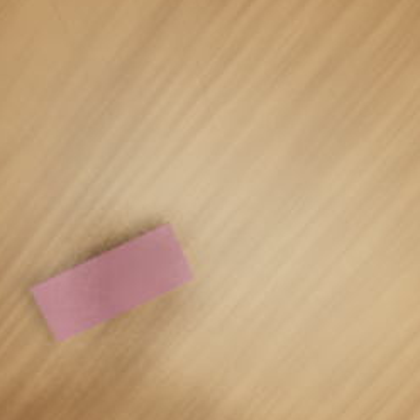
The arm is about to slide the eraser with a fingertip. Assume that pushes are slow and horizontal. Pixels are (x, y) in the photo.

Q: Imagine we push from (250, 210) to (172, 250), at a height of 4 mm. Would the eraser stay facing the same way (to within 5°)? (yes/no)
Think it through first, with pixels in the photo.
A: In the photo, it goes mostly left.
The center of mass is at (112, 282).
The push's line passes through the center of mass.
Pushing left, through the center of mass, slides it with almost no turn.
Answer: yes
